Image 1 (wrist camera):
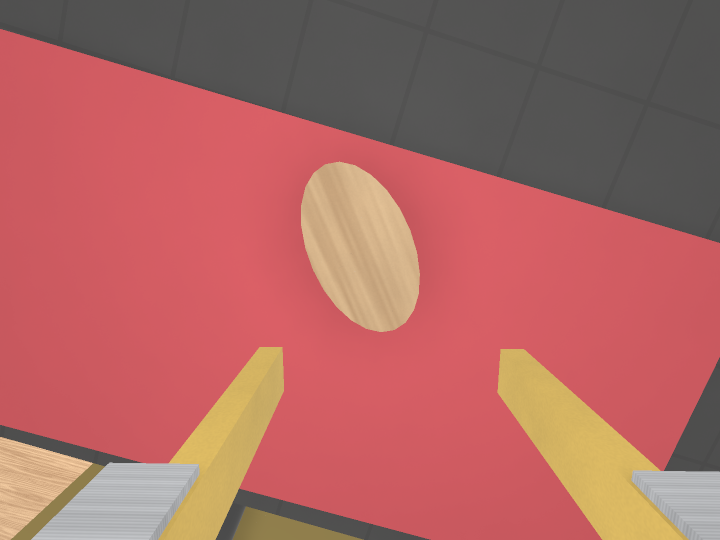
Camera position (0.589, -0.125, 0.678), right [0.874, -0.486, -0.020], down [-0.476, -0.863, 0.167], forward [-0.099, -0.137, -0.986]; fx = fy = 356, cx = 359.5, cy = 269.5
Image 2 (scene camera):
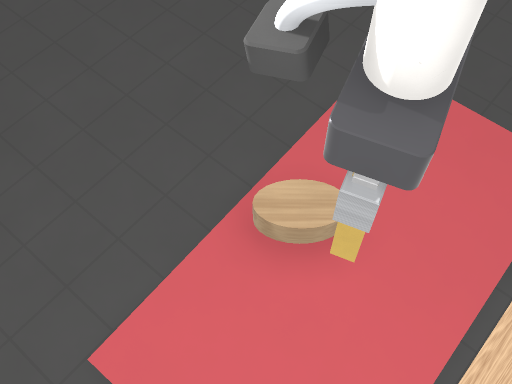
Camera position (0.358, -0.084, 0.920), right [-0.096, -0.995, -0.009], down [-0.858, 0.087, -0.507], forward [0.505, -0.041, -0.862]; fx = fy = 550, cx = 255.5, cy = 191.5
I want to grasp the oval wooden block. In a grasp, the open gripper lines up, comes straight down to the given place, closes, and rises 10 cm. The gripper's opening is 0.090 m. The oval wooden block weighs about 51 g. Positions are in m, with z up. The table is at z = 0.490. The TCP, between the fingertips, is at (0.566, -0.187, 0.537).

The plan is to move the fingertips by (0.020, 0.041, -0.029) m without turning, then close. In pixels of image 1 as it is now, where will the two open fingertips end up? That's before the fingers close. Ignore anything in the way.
(288, 252) and (477, 253)

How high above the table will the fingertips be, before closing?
0.018 m

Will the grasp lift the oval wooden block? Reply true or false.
true

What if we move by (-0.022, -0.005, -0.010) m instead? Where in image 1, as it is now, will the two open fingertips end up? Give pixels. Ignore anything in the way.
(253, 389) and (451, 391)

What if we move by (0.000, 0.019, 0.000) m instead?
(260, 329) and (477, 331)

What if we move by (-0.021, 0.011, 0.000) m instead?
(227, 368) and (439, 370)

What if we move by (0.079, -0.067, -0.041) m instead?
(490, 371) and (659, 372)
